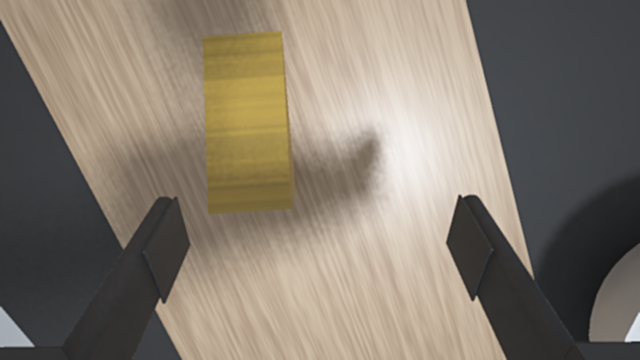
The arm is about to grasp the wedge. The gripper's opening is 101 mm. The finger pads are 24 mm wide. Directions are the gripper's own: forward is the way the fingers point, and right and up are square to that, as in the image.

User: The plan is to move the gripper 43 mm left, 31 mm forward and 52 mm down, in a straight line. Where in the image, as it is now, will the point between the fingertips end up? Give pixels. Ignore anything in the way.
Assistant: [238, 259]

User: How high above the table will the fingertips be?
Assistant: 43 mm

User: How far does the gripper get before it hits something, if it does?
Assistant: All the way
